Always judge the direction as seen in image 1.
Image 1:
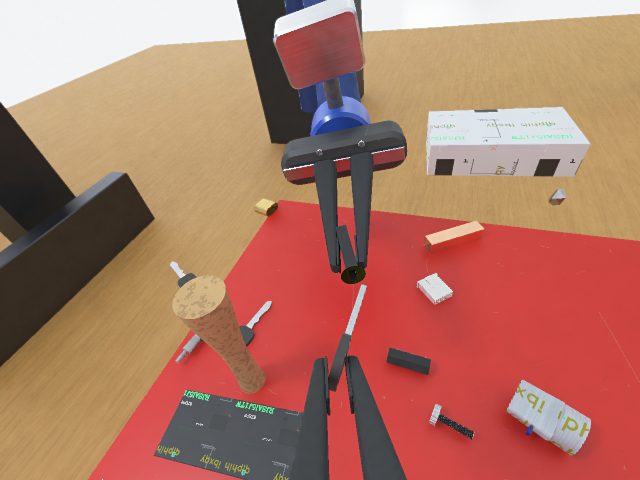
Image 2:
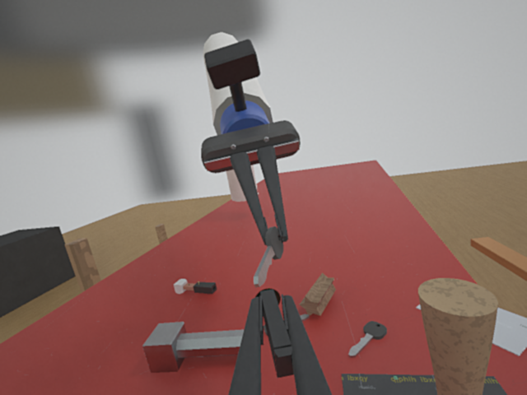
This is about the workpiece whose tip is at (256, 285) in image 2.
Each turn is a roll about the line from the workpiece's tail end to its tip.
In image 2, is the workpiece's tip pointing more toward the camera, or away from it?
toward
